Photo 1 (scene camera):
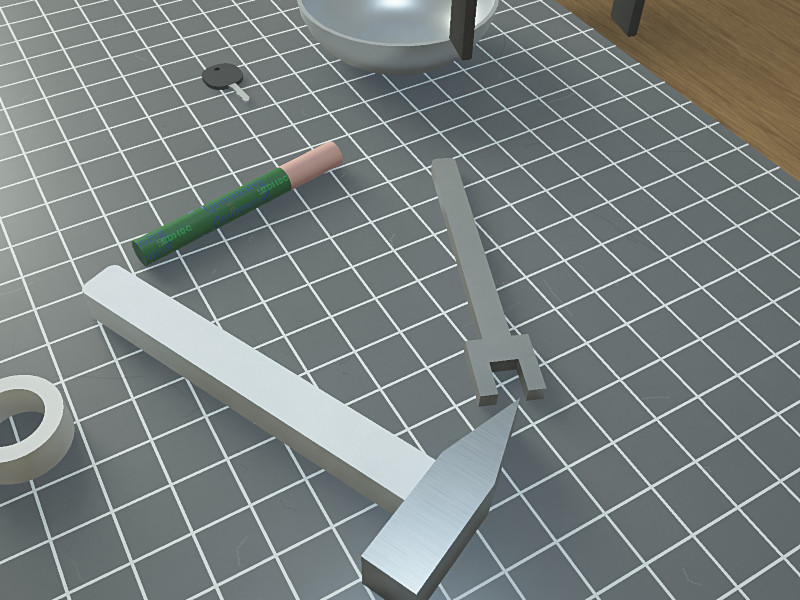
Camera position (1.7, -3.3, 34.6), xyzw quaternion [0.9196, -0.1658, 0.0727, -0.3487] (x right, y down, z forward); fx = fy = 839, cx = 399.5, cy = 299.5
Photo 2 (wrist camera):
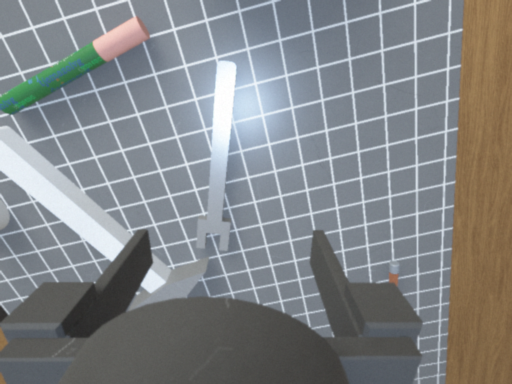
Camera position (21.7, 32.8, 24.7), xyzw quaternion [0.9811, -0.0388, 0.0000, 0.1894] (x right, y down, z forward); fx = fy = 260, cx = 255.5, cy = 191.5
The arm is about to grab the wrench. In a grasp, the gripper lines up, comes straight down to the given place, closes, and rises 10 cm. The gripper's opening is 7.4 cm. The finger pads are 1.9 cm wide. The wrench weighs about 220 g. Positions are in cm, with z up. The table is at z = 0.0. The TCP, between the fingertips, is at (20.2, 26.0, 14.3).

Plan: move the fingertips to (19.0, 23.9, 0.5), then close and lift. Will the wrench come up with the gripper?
Yes

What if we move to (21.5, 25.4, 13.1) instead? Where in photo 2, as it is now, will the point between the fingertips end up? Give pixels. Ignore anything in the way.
(259, 241)

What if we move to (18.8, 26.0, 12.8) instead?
(206, 231)

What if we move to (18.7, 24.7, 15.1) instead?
(201, 281)
